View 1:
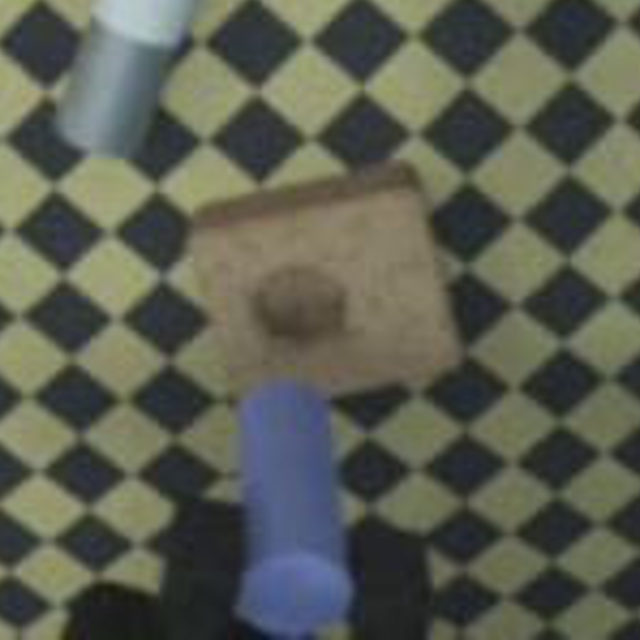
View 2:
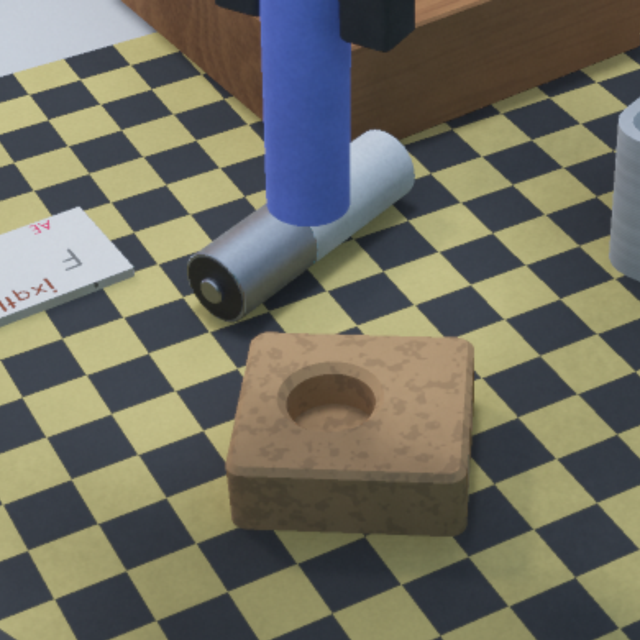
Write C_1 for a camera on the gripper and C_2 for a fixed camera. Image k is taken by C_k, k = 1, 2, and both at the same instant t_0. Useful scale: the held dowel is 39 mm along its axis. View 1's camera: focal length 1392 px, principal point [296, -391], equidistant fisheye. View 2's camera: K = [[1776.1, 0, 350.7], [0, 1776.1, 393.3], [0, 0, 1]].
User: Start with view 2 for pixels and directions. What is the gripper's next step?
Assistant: Tilt the held dowel's rear end 2° left, pivoting on its tip. Move the held dowel 1.5 mm right and 3.4 mm towards the camera. Then slide it straight in.
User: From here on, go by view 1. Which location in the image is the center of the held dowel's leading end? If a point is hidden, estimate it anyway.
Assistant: [283, 417]
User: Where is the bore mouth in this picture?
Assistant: [302, 310]
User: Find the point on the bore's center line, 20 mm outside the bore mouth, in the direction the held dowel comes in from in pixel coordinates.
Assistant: [303, 374]
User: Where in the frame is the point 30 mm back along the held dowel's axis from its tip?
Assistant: [291, 548]
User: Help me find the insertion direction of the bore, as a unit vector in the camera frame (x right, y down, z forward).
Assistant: [0.00, 0.00, 1.00]
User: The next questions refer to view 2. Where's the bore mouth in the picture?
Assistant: [330, 396]
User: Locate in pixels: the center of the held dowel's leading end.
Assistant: [308, 202]
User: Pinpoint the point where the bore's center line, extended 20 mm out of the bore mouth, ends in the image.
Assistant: [324, 297]
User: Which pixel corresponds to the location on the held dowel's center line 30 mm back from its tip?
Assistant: [305, 22]
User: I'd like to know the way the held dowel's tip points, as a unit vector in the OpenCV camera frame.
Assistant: [0.00, 0.76, 0.65]
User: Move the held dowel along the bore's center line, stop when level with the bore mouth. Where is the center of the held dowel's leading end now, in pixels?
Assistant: [320, 383]
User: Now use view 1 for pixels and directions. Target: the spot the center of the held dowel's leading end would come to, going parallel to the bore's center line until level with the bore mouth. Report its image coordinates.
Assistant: [285, 296]
